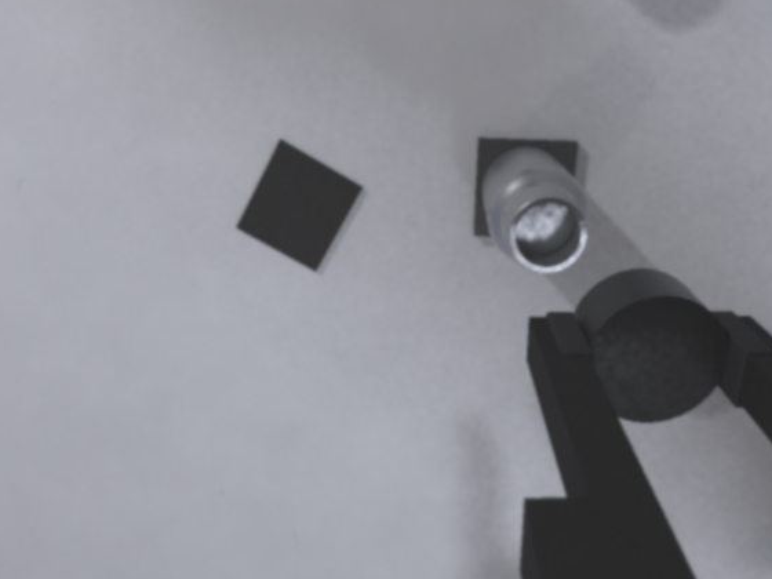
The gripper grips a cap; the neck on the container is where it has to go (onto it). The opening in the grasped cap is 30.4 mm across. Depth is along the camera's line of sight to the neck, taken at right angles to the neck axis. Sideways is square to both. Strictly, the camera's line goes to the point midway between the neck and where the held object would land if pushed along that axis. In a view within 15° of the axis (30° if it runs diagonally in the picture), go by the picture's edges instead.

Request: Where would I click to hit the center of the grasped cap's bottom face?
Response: [633, 328]

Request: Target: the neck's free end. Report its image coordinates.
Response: [548, 235]

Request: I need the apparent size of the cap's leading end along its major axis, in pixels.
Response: 132

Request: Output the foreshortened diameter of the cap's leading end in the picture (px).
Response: 113

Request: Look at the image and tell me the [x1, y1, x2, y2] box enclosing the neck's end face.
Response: [509, 197, 586, 272]

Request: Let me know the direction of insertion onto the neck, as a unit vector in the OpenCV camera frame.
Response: [0.01, -0.36, 0.93]

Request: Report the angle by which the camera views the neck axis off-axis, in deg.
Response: 17

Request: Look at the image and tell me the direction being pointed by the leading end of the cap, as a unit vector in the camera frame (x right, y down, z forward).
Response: [-0.03, -0.39, 0.92]

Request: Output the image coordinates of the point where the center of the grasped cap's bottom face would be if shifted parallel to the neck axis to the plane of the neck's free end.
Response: [584, 252]

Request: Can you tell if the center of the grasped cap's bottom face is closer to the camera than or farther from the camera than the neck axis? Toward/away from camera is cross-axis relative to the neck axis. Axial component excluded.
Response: Farther

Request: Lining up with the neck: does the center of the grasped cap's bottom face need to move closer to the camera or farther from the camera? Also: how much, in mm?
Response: 13 mm closer

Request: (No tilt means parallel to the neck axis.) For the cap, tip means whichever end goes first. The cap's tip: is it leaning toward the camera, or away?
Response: toward

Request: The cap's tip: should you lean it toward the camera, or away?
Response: away

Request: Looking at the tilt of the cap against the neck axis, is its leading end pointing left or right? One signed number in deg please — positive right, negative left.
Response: -1
